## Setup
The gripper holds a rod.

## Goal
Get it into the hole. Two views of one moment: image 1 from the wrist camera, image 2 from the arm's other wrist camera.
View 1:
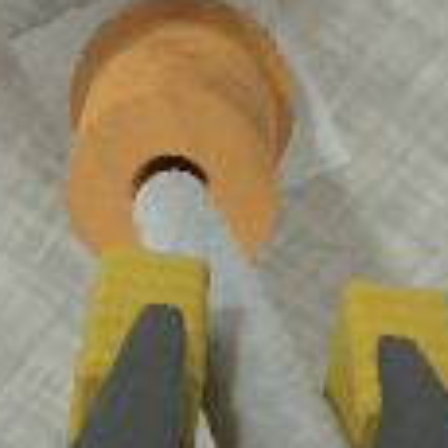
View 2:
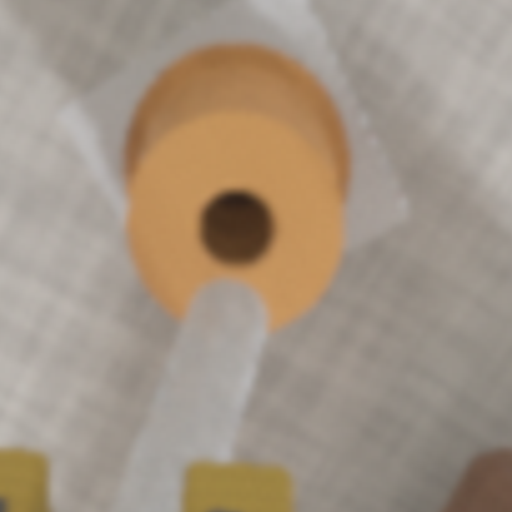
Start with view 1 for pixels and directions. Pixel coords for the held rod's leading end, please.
(173, 209)

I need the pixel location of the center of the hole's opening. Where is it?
(171, 191)

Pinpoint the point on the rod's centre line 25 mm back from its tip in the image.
(212, 294)

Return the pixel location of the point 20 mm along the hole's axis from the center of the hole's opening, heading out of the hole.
(159, 283)

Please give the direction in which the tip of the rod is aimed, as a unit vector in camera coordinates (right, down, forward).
[-0.16, -0.29, 0.94]

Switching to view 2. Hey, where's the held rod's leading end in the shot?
(228, 316)

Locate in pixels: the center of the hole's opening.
(235, 229)

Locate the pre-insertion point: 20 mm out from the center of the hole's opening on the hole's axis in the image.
(233, 295)

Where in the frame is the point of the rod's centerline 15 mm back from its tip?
(198, 406)

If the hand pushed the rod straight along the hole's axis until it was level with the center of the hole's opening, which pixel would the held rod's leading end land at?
(230, 271)

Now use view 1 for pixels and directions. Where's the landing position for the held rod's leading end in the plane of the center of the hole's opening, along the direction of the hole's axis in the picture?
(179, 153)

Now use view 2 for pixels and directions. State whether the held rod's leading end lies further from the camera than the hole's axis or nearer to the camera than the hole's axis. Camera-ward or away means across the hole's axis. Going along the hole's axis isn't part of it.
Further

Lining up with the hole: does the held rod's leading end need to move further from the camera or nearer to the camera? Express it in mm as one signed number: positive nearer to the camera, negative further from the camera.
+3.9

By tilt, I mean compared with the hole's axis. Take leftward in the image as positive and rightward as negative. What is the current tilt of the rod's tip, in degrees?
-8°

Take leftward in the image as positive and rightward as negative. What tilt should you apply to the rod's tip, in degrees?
8°

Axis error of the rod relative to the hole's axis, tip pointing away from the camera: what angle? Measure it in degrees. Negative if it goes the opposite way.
-10

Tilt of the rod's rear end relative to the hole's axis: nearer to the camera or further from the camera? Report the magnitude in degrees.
Further, 10°

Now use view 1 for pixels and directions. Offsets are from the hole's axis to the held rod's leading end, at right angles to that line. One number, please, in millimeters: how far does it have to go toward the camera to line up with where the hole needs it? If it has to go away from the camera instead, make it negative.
-3.9 mm

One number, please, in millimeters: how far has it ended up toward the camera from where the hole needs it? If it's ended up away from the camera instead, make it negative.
+3.9 mm
